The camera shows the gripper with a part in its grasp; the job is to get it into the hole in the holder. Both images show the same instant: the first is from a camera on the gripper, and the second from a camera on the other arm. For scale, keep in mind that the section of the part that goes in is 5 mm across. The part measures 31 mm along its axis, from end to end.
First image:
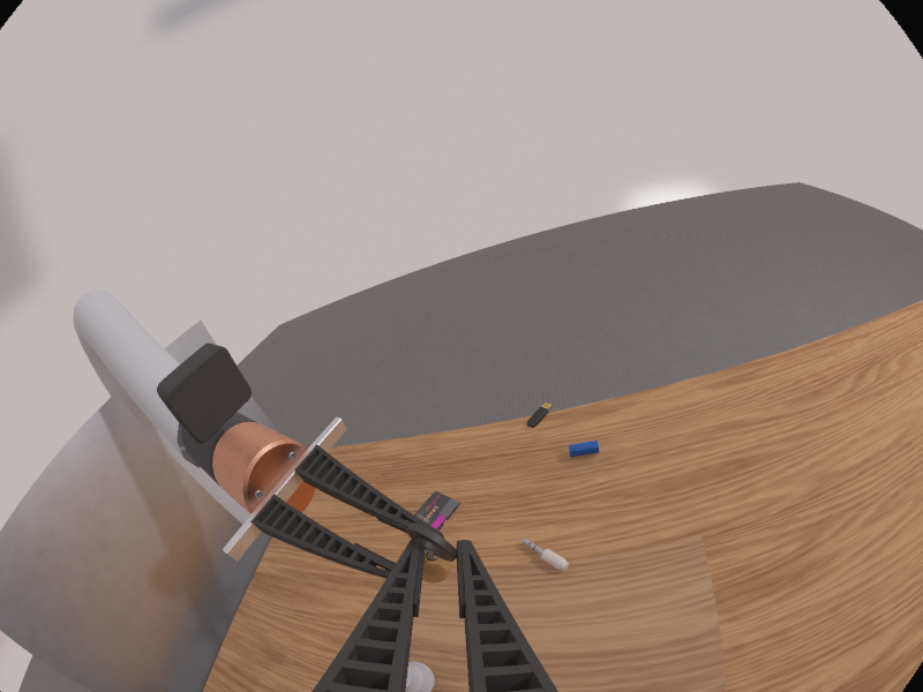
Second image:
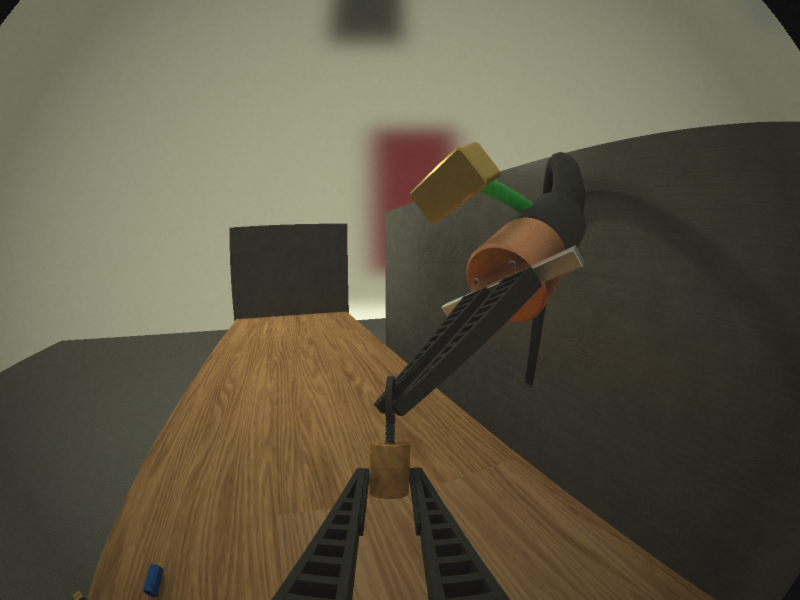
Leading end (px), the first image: [432, 555]
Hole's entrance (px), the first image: [432, 555]
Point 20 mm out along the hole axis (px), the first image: [431, 543]
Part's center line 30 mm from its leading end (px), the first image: [431, 535]
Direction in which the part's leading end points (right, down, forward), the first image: [-0.03, 0.71, 0.70]
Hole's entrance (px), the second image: [390, 443]
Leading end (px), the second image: [389, 442]
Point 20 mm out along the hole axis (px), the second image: [391, 399]
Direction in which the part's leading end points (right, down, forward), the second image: [-0.02, 0.96, -0.27]
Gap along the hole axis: 0.2 mm
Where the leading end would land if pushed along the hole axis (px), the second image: [389, 443]
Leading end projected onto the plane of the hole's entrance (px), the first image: [432, 555]

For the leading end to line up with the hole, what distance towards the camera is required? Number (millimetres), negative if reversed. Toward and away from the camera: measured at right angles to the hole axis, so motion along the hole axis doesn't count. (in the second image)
0.1
